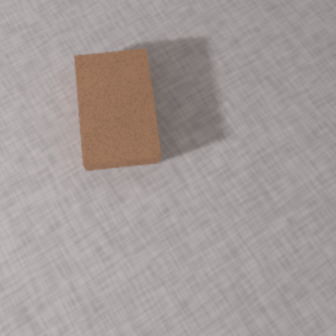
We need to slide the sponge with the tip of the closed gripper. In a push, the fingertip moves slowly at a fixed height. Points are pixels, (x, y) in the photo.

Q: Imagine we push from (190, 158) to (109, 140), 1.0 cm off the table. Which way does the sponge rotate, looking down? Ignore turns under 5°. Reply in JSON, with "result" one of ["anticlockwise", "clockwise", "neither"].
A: {"result": "clockwise"}
